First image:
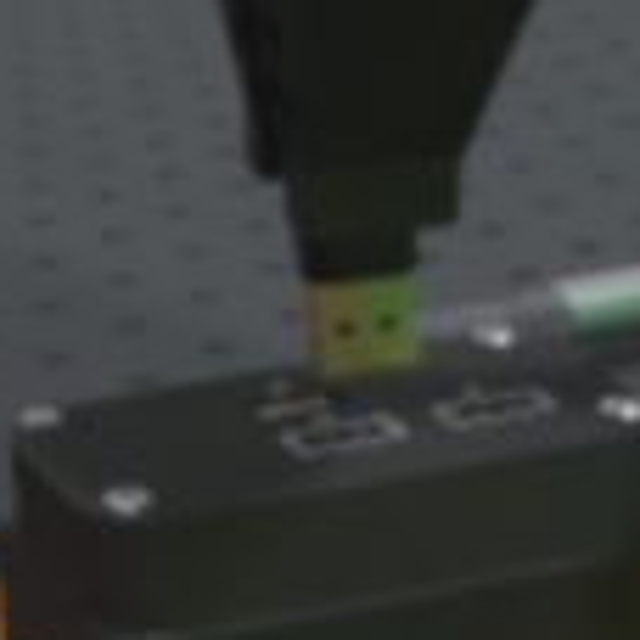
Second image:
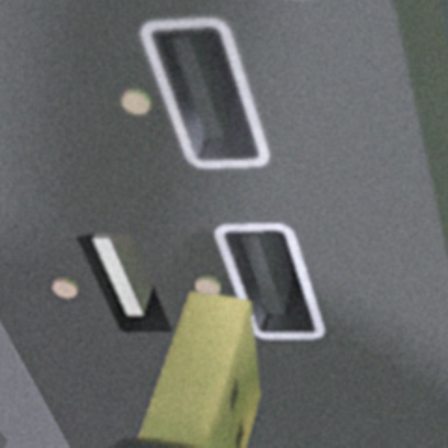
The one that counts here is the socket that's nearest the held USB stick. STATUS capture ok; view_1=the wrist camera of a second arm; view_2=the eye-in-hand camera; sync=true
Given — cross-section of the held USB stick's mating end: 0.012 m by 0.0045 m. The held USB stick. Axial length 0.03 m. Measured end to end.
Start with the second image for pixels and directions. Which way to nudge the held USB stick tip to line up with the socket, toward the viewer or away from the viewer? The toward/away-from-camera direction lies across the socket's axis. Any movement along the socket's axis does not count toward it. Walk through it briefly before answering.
The second image: leading end at (227, 343), socket at (271, 283)
The first image: leading end at (364, 364), socket at (343, 435)
Let g be the gap along the axis, d the offset away from the second image's camera, and s the offset to the right in the second image
s ≈ -2.1 mm
In the second image it looks 5.0 mm out along the axis: 0.79 g + 0.62 d + 0.01 s = 5.0
In the first image it looks 2.7 mm across the axis (right is positive): -1.0 d + 0.04 s = 2.7
Solving: g = 8.5 mm, d = -2.8 mm
Answer: away
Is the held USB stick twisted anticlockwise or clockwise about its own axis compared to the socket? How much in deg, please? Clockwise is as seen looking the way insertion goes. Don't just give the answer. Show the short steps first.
Across its leading end, its midline runs from (197, 339) to (256, 348)
Matched to the socket, that would run from (198, 342) to (255, 344)
So it's rolled about 11° clockwise
Answer: clockwise, 11 degrees
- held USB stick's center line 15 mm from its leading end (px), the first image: (355, 248)
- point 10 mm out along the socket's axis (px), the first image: (341, 360)
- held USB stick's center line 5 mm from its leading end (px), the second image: (208, 402)
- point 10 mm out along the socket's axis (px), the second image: (244, 388)
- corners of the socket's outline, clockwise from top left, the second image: (221, 230), (284, 229), (317, 332), (259, 333)
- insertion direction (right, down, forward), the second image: [0.13, -0.60, 0.79]
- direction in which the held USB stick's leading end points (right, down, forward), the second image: [0.16, -0.62, 0.76]
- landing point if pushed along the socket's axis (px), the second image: (251, 254)
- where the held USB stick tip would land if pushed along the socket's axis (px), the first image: (366, 428)
